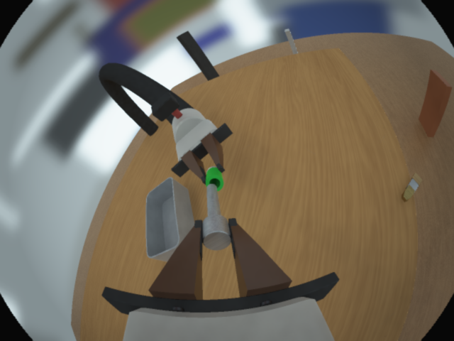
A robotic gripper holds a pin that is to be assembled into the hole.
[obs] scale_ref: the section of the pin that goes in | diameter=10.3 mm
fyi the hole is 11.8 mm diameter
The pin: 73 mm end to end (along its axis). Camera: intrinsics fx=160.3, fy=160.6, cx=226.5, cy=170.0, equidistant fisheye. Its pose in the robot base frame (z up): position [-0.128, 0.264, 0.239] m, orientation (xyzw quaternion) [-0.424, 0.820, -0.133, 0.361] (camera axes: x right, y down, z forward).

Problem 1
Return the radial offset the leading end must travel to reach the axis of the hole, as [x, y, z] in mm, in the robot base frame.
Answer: [0.1, -4.3, 0.2]
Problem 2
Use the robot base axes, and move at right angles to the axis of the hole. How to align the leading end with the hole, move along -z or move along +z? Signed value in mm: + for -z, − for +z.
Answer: 0
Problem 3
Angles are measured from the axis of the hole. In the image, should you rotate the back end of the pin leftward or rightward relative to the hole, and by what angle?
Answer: Leftward, 2°
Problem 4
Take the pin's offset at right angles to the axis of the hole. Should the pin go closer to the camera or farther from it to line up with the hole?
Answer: Closer
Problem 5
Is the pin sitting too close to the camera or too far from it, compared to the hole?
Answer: Too far
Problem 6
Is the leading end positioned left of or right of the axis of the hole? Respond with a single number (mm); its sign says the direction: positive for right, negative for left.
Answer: -3
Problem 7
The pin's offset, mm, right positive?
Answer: -3 mm
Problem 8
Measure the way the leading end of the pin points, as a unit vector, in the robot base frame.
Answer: [0.92, -0.04, -0.40]
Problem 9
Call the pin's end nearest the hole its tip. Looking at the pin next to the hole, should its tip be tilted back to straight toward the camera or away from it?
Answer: Its tip should be tilted back away from the camera.
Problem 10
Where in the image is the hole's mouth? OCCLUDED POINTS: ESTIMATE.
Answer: (214, 183)
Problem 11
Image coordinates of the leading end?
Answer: (211, 188)
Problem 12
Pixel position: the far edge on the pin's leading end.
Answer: (211, 192)
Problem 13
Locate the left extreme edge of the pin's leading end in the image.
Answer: (206, 188)
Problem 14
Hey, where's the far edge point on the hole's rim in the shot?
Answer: (214, 188)
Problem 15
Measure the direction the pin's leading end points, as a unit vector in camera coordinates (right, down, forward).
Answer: [-0.13, -0.36, 0.92]
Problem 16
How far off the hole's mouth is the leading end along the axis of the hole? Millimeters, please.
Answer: Hard to tell at this size: roughly 0 to 10 mm. A closer look would help.
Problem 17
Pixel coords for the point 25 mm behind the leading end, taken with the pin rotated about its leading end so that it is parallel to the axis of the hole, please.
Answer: (211, 199)
